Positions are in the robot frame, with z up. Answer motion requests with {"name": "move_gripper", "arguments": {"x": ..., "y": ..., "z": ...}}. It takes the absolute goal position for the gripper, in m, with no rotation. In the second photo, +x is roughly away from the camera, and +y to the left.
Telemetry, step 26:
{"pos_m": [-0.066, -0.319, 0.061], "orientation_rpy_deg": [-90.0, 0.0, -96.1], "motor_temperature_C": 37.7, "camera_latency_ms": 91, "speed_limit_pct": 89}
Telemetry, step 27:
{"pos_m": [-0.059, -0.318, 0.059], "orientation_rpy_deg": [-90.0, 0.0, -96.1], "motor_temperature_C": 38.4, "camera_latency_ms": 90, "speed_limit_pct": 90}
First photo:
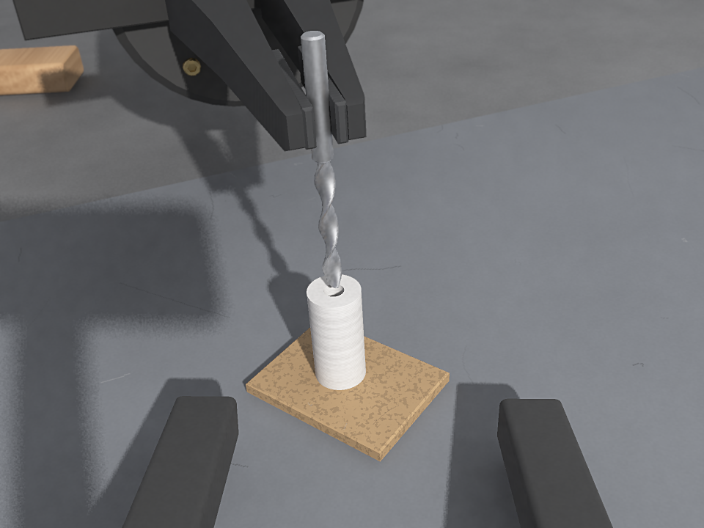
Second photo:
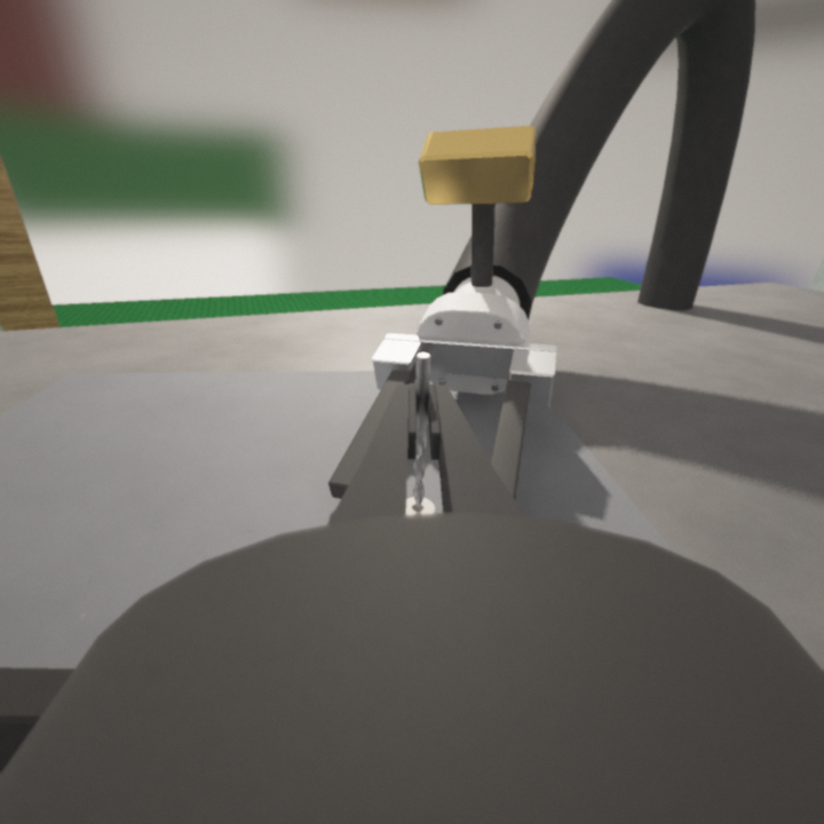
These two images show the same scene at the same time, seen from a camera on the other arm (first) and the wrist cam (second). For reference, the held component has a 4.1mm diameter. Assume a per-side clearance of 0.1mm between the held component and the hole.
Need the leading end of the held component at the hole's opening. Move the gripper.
{"name": "move_gripper", "arguments": {"x": -0.059, "y": -0.318, "z": 0.057}}
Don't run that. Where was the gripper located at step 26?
[-0.066, -0.319, 0.061]
